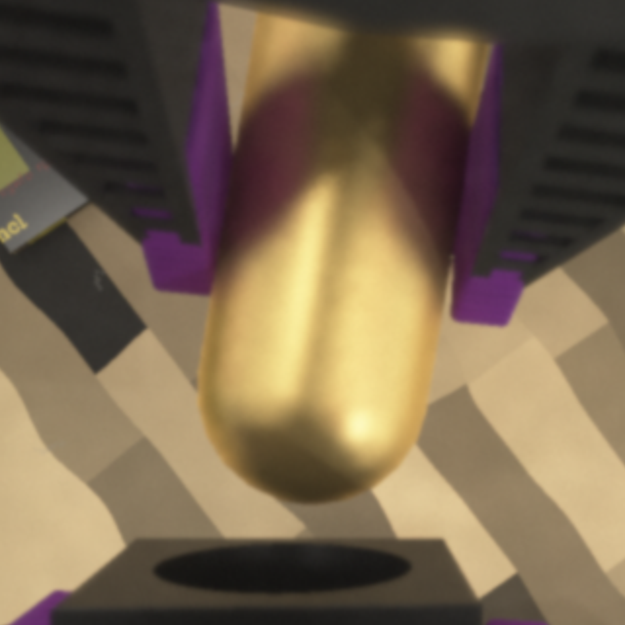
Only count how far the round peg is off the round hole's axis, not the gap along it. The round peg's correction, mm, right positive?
-1.1 mm

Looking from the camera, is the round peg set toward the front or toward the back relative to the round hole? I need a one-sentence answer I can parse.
It is set toward the back.

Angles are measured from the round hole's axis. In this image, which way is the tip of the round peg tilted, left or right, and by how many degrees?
Left, 8.4 degrees

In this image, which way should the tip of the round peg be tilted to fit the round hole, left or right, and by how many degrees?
Right, 8.4 degrees
